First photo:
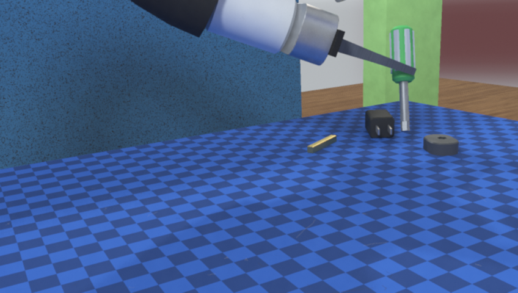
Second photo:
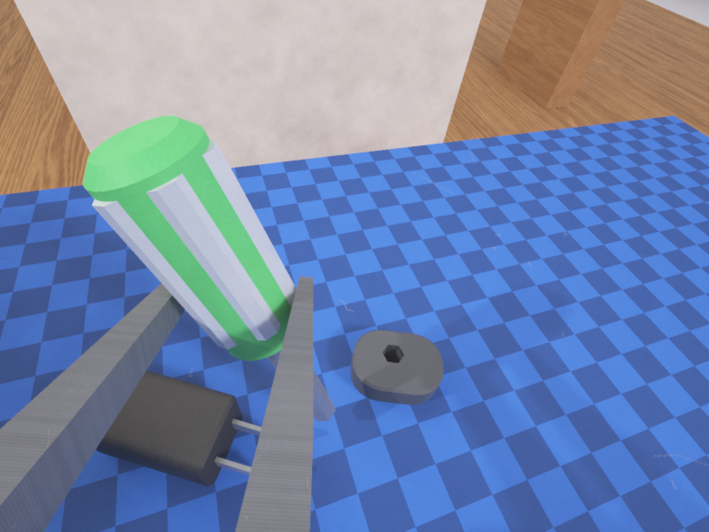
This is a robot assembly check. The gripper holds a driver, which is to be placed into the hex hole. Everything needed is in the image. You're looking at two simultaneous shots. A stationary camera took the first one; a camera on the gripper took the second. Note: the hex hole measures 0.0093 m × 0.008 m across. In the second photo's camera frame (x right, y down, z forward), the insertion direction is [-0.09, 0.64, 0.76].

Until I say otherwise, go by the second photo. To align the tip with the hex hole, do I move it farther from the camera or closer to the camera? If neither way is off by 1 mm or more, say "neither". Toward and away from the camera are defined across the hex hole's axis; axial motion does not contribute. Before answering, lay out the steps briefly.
The second photo: tip at [324, 411], hex hole at [393, 353]
The first photo: tip at [405, 131], hex hole at [442, 137]
Let g be the gap along the axis, d the offset away from the second photo's camera, and s the offset to the right in the second photo
s ≈ -20.1 mm
In the second photo it looks -28.5 mm out along the axis: 0.49 g + 0.87 d + 0.11 s = -28.5
In the first photo it looks 5.4 mm out along the axis: 0.97 g + 0.06 d - 0.24 s = 5.4
Solving: g = 2.6 mm, d = -31.7 mm
Final answer: Farther
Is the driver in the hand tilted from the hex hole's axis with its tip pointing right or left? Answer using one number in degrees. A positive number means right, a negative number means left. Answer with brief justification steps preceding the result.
Tip at [324, 411]
50 mm back along its center line: [269, 332]
If it were straight, that would be at [331, 345]
The difference has a component of 64.4 px left
At about 3.64 px/mm, that's 64.4 / 3.64 = 17.7 mm
Its top leans asin(17.7 / 50) = 21° that way, so its tip points right
Final answer: +21
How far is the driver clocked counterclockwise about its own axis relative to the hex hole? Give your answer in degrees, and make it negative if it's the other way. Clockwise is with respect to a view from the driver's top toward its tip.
+3
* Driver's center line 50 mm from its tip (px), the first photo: [403, 83]
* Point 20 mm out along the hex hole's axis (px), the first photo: [443, 118]
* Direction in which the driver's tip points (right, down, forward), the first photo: [0.01, 1.00, -0.09]
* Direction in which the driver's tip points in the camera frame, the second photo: [0.26, 0.69, 0.67]
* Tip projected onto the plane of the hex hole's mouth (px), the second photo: [324, 413]
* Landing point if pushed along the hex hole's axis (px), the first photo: [405, 133]
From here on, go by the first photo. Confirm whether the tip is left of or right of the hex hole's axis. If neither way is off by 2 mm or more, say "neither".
Left
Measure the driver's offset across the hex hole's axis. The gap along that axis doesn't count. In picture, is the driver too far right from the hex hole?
No
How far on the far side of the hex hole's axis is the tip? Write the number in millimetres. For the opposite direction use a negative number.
+12.8
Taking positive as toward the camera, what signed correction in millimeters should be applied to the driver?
+12.8 mm
